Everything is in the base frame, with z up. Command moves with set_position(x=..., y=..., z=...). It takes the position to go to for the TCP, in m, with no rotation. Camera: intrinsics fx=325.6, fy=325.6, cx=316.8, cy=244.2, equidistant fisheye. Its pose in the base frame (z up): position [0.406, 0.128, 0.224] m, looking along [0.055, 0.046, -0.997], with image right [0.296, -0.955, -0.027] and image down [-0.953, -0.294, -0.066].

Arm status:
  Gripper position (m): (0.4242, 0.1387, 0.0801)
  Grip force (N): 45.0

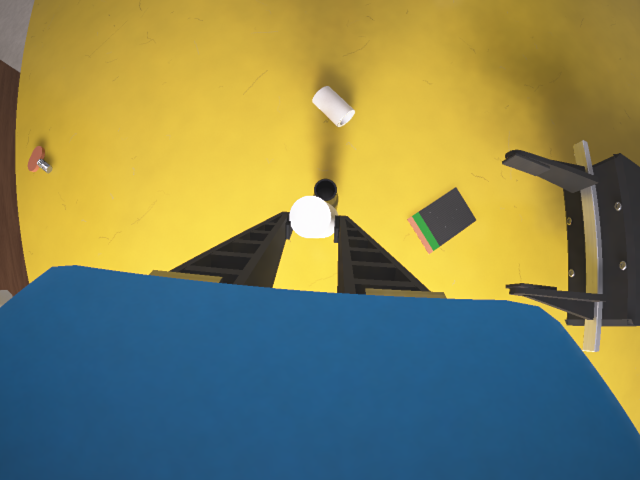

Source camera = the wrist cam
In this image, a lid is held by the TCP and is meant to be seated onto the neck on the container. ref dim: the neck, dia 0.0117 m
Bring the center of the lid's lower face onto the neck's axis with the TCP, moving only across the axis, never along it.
set_position(x=0.4398, y=0.1415, z=0.0801)
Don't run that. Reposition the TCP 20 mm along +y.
set_position(x=0.4242, y=0.1587, z=0.0801)
